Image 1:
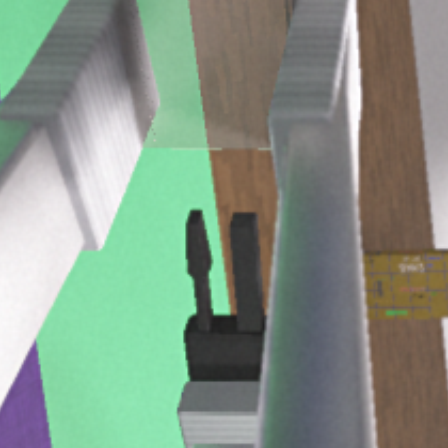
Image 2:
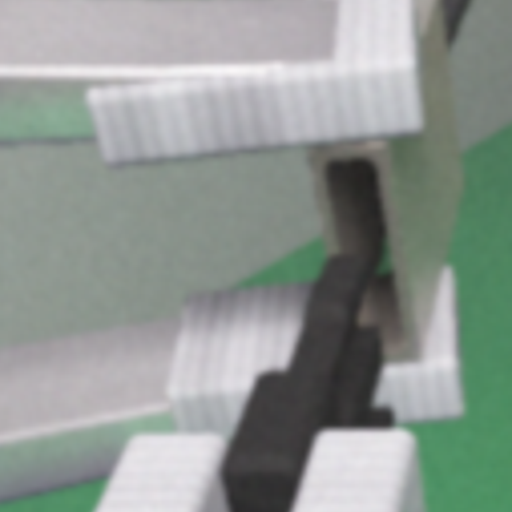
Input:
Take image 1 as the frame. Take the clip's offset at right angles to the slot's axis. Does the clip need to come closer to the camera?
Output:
Yes.

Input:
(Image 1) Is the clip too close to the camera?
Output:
No.

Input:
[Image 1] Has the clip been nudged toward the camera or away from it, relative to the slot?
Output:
Away from it

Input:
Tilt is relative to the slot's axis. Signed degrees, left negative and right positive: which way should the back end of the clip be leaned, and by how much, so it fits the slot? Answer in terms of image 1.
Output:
+2.3°

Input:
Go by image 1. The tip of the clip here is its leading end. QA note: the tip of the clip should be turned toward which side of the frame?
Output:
Left

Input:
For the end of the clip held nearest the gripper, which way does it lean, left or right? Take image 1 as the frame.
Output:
left

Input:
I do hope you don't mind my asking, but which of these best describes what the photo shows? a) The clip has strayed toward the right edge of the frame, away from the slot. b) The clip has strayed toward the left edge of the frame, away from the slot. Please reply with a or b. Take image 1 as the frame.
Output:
a

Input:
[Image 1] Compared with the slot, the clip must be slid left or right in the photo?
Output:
Left
